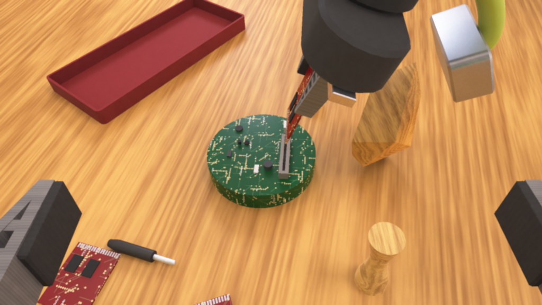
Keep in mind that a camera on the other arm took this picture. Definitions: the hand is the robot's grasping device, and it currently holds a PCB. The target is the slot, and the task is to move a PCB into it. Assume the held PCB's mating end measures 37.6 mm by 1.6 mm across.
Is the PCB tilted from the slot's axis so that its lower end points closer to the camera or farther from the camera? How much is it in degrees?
1 degree farther

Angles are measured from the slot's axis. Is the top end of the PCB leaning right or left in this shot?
Right.

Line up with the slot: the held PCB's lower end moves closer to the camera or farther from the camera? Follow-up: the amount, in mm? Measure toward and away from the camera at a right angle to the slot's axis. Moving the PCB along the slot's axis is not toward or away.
1.9 mm closer
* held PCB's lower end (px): (286, 126)
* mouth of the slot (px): (284, 152)
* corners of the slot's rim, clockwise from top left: (284, 136), (287, 136), (285, 170), (282, 170)
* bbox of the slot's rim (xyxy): [282, 136, 287, 170]
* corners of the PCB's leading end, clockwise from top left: (287, 109), (289, 110), (286, 144), (284, 143)
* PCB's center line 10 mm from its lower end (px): (291, 117)
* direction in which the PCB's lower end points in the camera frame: [-0.32, 0.61, 0.73]
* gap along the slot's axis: 29.1 mm
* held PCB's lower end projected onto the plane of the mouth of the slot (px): (287, 151)
